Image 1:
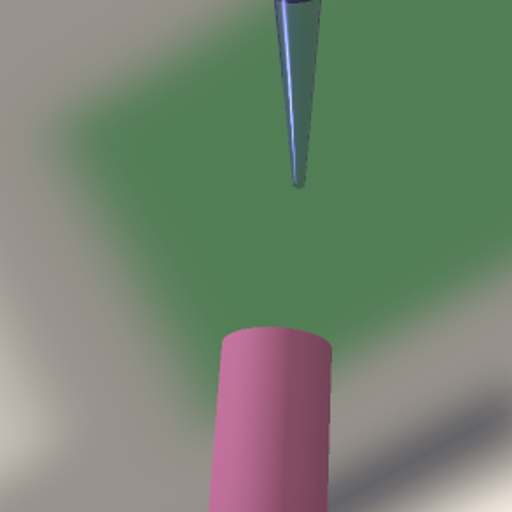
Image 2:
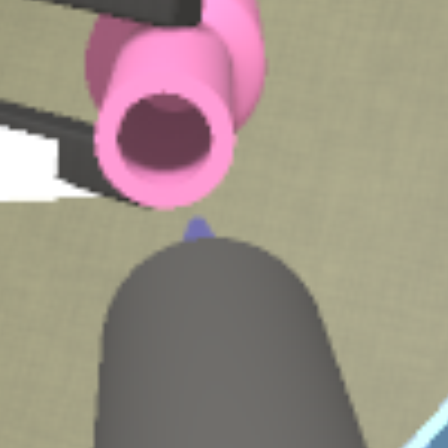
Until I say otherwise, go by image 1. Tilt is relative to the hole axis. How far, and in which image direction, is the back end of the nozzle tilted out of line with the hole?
3° to the left

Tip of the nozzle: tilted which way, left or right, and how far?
3° to the right

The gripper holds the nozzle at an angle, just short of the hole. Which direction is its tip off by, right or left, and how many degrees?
Right, 3 degrees

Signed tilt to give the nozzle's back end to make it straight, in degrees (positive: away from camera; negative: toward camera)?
-2°

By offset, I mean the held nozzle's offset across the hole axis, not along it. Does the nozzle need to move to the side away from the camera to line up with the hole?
No

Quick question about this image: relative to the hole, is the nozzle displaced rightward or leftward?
It's displaced rightward.
